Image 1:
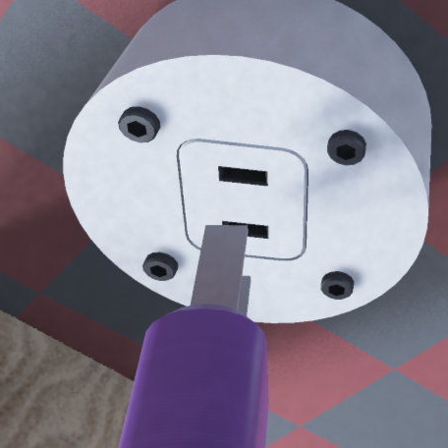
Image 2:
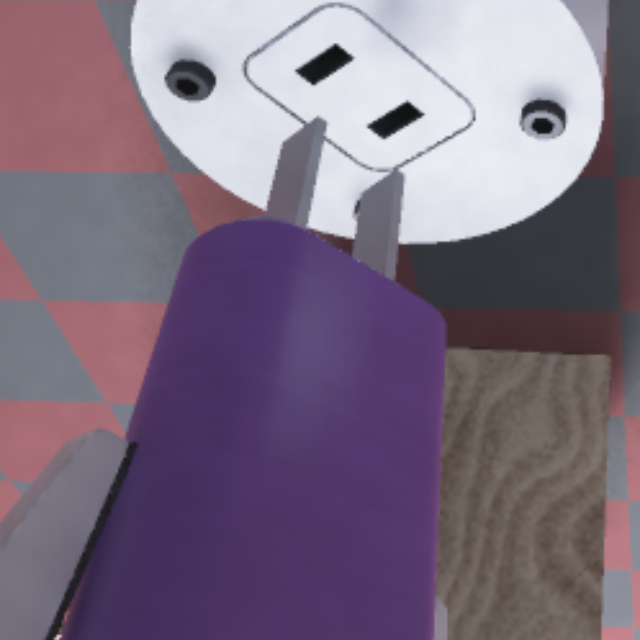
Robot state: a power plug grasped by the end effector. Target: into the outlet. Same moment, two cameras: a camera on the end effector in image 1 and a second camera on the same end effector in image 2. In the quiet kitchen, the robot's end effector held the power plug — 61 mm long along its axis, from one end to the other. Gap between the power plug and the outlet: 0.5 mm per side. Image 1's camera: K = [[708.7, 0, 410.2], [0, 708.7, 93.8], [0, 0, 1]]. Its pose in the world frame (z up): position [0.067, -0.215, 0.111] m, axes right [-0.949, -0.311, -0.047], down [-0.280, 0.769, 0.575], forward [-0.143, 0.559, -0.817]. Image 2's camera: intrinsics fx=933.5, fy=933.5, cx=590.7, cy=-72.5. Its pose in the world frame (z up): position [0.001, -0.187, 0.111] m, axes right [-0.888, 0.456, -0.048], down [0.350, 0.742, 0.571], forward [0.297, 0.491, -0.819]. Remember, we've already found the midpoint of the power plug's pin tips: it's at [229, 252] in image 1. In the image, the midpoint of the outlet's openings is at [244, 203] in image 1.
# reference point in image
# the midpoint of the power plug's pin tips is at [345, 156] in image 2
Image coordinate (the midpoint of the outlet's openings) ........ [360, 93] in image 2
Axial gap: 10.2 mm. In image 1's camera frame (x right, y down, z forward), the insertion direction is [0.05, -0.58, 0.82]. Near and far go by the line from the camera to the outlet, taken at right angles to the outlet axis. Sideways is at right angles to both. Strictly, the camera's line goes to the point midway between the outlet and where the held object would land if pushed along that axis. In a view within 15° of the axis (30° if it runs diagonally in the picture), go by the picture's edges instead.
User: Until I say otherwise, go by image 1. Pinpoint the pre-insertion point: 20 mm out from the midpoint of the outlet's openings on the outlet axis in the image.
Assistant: [212, 298]
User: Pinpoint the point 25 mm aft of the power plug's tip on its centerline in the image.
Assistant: [206, 405]
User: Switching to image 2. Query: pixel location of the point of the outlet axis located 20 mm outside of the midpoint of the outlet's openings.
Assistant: [316, 218]
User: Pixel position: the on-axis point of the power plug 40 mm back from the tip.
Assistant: [287, 498]
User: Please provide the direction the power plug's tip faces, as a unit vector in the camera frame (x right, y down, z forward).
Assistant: [-0.09, -0.55, 0.83]
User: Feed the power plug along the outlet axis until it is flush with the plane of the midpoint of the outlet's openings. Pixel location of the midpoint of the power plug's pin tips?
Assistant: [365, 97]
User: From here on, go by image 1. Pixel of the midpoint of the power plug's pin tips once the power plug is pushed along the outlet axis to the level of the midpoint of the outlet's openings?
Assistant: [244, 207]
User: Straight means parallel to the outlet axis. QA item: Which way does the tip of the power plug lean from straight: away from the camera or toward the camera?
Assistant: The tip leans 2° toward the camera.
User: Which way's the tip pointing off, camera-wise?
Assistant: Toward the camera.
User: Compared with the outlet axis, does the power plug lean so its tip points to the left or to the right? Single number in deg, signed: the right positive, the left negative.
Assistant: -8
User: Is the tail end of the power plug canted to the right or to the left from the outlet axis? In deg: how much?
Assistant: right, 8 deg
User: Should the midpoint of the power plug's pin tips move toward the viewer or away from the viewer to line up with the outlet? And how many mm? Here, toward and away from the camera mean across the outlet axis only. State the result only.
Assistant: toward, 1 mm
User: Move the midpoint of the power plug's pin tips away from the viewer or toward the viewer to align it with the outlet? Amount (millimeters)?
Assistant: toward, 1 mm
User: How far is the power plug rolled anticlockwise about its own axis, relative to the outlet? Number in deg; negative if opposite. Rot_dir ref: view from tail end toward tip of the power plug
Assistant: 0
